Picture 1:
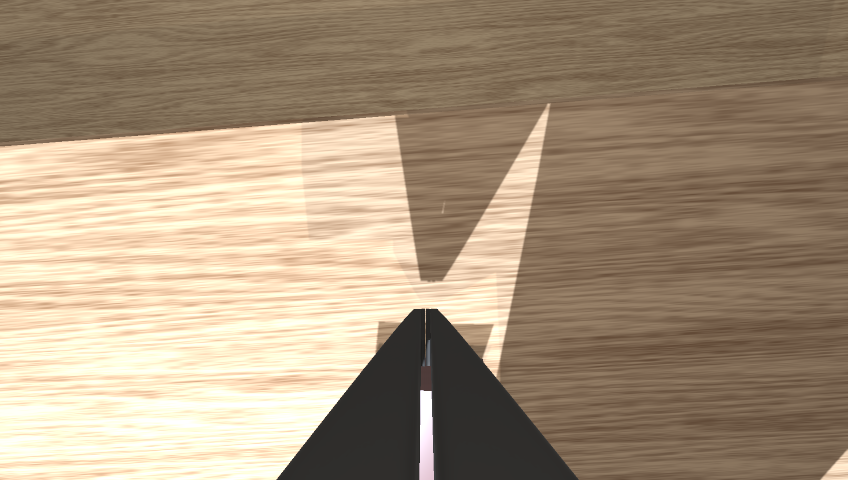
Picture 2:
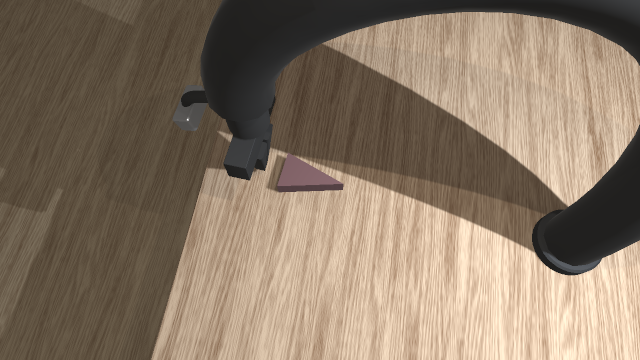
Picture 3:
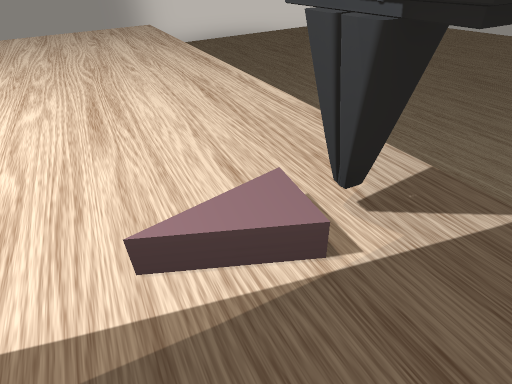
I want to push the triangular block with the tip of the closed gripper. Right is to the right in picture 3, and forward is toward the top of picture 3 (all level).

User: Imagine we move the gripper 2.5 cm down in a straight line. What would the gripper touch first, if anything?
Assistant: The table
